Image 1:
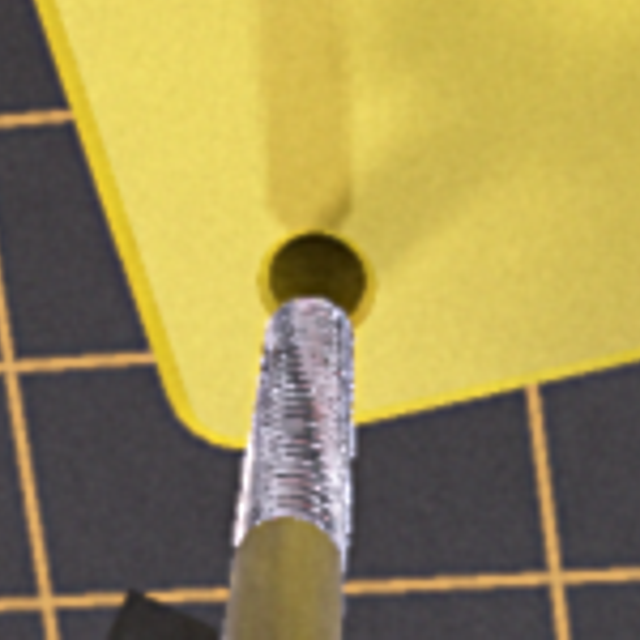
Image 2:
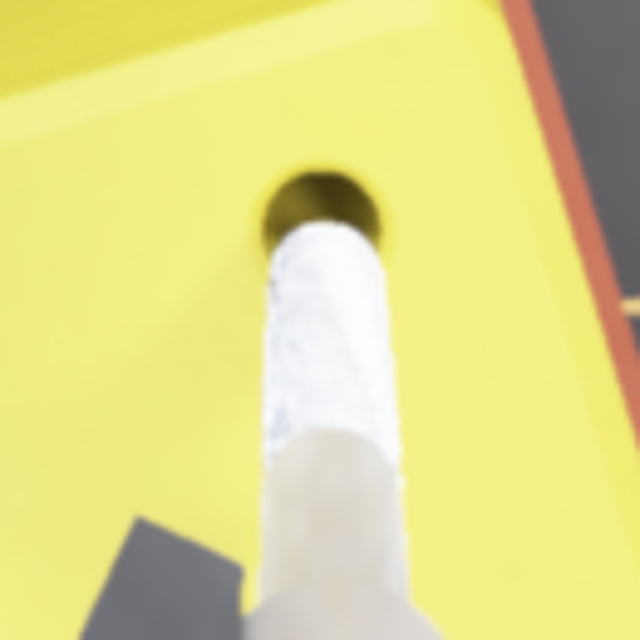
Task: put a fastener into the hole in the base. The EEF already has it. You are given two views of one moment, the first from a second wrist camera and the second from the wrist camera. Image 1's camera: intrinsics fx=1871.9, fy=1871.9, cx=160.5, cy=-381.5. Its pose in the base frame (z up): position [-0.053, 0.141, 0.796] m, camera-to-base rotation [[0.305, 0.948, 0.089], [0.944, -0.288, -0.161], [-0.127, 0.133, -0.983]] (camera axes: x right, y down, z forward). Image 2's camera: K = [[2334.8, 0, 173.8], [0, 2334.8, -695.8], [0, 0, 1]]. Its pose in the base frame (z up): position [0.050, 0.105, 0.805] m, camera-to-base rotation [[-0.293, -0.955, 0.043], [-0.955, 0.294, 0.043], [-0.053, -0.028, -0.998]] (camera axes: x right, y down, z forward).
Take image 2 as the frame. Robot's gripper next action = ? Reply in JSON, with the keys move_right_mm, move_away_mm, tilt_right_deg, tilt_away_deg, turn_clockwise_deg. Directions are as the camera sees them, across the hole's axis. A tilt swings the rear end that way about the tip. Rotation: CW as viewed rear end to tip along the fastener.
{"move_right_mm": -0.1, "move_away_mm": 0.2, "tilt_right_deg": 0, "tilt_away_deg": 0, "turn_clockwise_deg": 0}
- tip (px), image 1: (310, 338)
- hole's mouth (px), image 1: (316, 284)
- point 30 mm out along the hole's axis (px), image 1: (290, 560)
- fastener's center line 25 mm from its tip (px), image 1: (286, 587)
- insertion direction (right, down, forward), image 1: [0.13, -0.13, 0.98]
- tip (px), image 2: (325, 279)
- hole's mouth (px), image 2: (322, 235)
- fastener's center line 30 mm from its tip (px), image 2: (334, 575)
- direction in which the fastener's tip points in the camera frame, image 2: [0.05, 0.03, 1.00]
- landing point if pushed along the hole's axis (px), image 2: (324, 231)
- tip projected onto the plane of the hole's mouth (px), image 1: (314, 287)
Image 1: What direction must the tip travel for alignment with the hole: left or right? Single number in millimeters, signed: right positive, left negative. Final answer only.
0.1
